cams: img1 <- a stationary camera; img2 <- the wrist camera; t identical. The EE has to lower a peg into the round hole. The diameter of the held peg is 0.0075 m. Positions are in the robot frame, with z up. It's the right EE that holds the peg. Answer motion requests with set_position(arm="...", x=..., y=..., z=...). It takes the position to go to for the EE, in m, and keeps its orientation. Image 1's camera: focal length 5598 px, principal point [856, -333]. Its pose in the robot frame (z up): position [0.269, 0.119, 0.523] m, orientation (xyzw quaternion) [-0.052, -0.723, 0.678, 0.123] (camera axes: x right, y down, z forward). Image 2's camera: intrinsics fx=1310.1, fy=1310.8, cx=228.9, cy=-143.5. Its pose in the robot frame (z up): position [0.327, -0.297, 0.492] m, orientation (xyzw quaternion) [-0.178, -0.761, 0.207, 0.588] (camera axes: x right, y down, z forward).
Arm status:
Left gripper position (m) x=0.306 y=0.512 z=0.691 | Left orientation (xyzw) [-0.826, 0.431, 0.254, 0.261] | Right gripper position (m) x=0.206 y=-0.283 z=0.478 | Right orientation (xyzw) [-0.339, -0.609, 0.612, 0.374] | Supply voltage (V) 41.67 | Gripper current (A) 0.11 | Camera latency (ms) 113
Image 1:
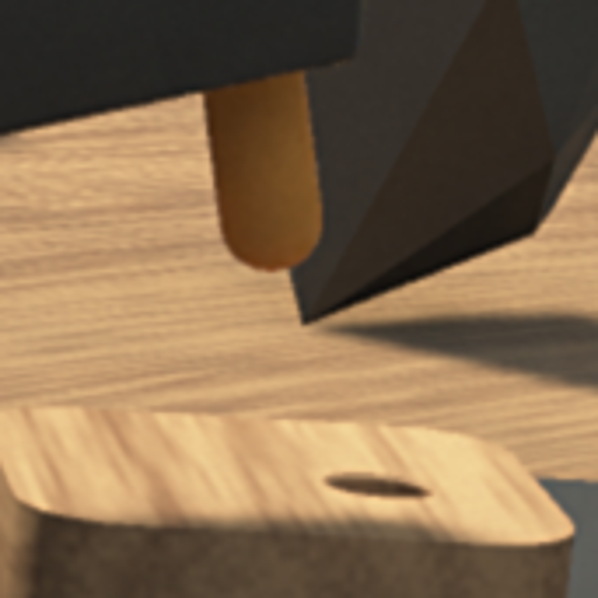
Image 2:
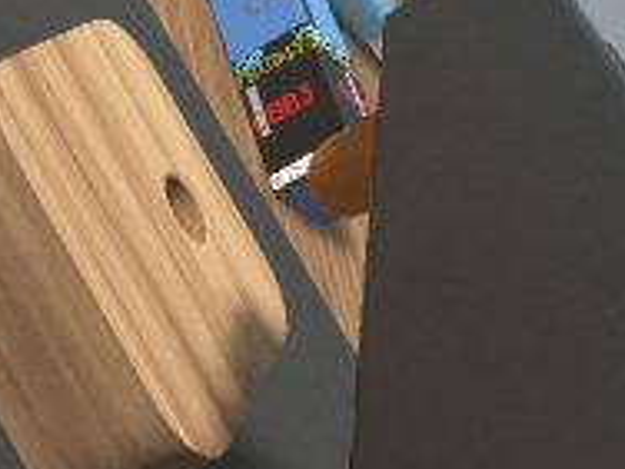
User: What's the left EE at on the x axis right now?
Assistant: 0.306
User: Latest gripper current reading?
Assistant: 0.11 A
